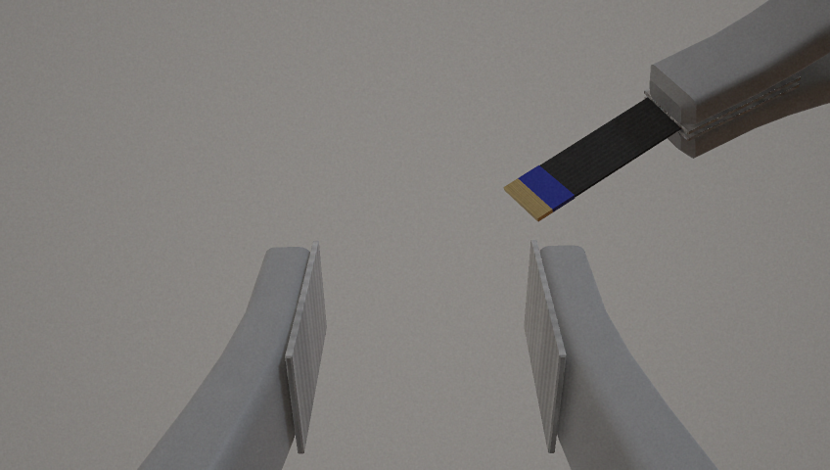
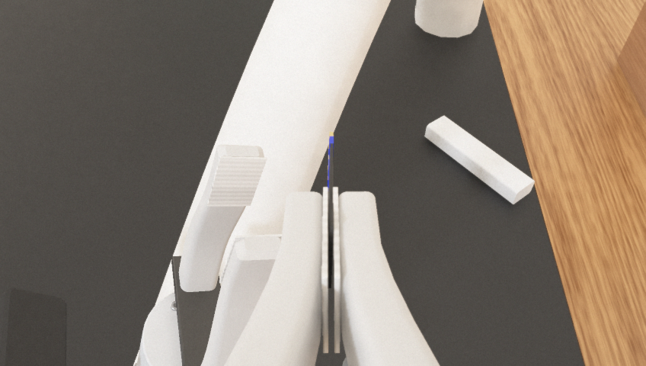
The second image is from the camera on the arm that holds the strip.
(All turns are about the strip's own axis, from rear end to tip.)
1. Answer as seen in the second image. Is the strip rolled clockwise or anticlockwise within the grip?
clockwise
